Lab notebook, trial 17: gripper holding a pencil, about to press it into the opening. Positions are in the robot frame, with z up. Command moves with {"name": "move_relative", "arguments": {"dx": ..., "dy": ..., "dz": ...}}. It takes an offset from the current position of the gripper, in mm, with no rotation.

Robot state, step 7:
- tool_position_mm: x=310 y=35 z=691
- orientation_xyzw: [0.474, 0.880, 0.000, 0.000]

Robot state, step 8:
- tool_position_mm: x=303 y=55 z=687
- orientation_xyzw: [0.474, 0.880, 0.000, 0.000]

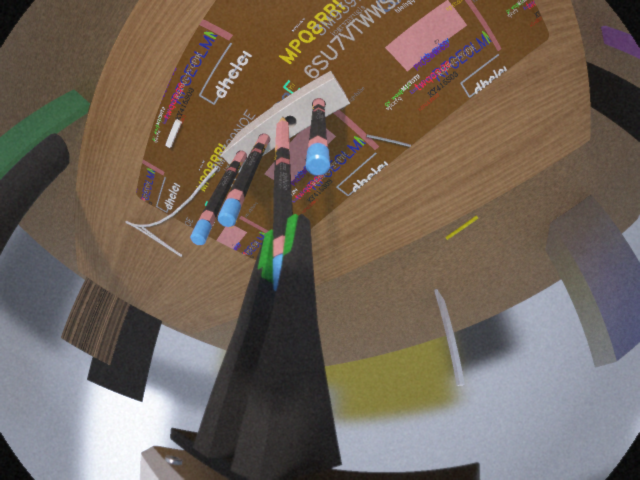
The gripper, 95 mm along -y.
{"name": "move_relative", "arguments": {"dx": 0, "dy": -95, "dz": 0}}

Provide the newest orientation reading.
[0.474, 0.880, 0.000, 0.000]

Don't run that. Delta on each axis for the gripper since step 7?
x=-7 y=20 z=-4
